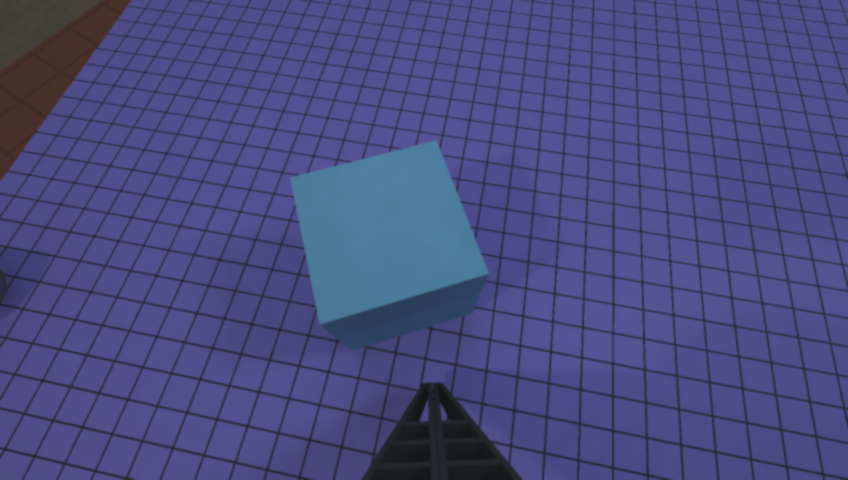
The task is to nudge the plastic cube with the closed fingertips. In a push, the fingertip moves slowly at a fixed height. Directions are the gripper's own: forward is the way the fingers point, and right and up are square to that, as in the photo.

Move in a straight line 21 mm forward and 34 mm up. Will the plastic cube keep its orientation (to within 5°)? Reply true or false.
false
